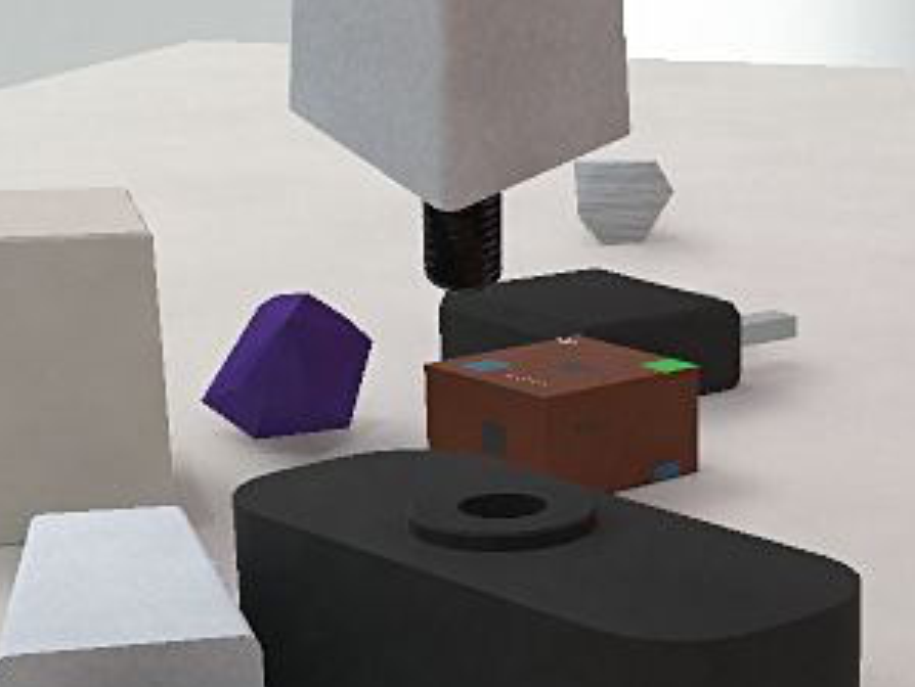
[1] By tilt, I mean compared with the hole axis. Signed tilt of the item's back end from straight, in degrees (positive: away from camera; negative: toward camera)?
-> -23.7°

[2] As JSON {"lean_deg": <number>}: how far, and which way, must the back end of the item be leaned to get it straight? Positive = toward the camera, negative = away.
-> {"lean_deg": -23.7}

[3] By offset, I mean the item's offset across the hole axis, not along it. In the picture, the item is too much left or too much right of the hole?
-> Too much left
